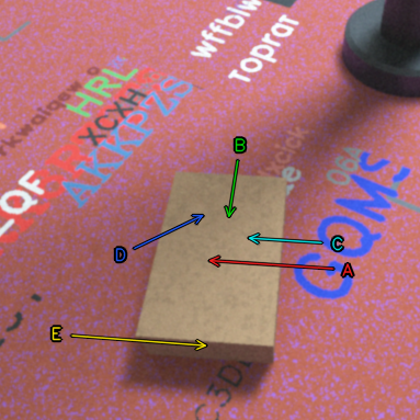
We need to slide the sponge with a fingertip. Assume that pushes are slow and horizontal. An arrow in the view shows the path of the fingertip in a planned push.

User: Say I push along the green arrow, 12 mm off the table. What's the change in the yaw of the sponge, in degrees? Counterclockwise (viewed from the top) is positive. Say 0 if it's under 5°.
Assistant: 0
